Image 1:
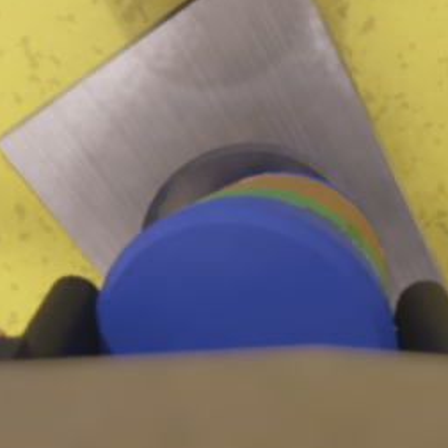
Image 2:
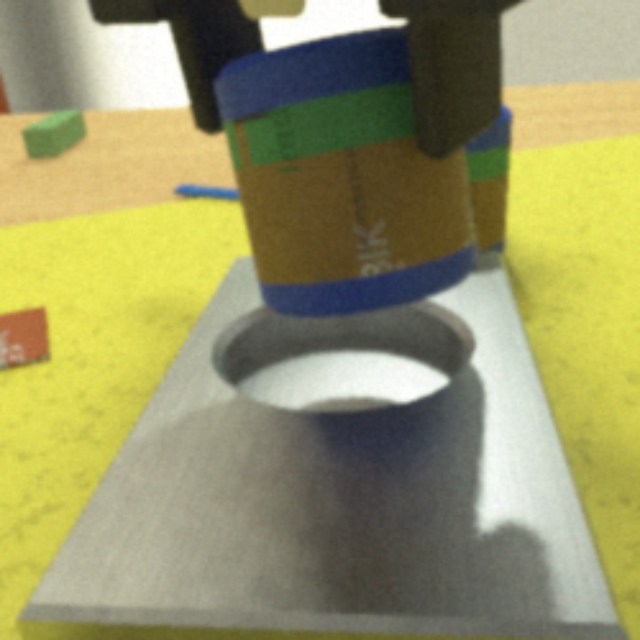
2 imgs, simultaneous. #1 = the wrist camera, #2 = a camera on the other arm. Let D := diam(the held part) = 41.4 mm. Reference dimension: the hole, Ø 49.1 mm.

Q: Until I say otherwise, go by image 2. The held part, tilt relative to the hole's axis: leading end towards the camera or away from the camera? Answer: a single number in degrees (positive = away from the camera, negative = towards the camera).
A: -11
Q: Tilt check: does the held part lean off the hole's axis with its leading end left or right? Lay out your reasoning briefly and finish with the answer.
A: Leading end at (370, 288)
30 mm back along its center line: (342, 126)
If it were straight, that would be at (364, 126)
The difference has a component of 22.5 px left
At about 5.71 px/mm, that's 22.5 / 5.71 = 3.9 mm
Its tail end leans asin(3.9 / 30) = 7° that way, so its leading end points right
Answer: right
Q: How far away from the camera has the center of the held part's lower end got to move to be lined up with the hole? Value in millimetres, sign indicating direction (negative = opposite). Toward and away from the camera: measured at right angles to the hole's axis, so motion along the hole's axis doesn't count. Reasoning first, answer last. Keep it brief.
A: Image 2: leading end at (370, 288), hole at (342, 340)
Image 1: leading end at (282, 272), hole at (253, 260)
Let g be the gap along the axis, d the offset away from image 2's camera, and s the offset to the right in image 2
s ≈ 5.9 mm
In image 2 it looks 9.6 mm out along the axis: 0.89 g + 0.45 d - 0.01 s = 9.6
In image 1 it looks 2.7 mm out along the axis: 0.34 g - 0.78 d - 0.52 s = 2.7
Solving: g = 12.0 mm, d = -2.2 mm
Answer: 2.2
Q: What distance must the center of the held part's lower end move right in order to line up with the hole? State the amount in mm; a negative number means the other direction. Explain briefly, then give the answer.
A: Leading end at (370, 288), hole at (342, 340)
Gap along the axis ≈ 11.9 mm
Pushed straight in, it lands at (372, 343)
Its miss has a component of 29.5 px right
Scale that way ≈ 4.98 px/mm
Offset = 29.5 / 4.98 = 5.9 mm
Answer: -5.9
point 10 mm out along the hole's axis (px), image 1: (253, 276)
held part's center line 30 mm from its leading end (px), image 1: (253, 327)
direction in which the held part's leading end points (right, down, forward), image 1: [0.21, -0.35, 0.92]
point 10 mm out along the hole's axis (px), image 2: (339, 294)
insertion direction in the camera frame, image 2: [0.06, 0.88, 0.47]
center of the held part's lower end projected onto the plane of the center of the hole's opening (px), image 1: (279, 253)
